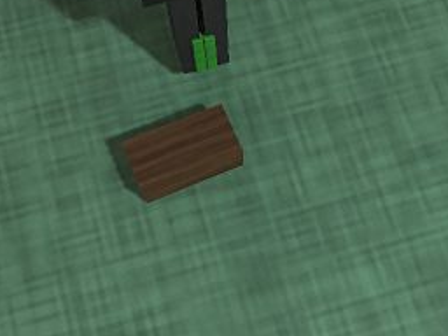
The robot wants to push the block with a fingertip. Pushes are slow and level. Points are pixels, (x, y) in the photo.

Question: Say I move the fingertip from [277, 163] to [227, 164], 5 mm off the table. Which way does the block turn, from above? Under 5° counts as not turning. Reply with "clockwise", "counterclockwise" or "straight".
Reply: straight
